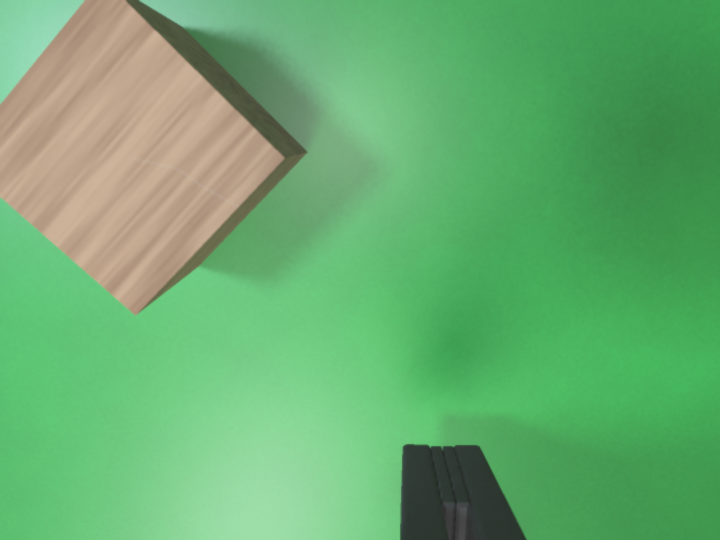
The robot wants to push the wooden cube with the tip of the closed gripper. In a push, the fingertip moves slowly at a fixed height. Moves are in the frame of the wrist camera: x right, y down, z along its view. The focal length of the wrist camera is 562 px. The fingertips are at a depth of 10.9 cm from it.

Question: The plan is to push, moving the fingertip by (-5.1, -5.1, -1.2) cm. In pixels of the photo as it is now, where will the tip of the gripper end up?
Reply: (155, 204)

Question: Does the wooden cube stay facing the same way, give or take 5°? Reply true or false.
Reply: false

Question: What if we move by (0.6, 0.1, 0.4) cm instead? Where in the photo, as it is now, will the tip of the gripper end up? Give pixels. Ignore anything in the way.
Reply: (466, 469)

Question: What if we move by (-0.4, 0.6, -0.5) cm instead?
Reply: (422, 518)
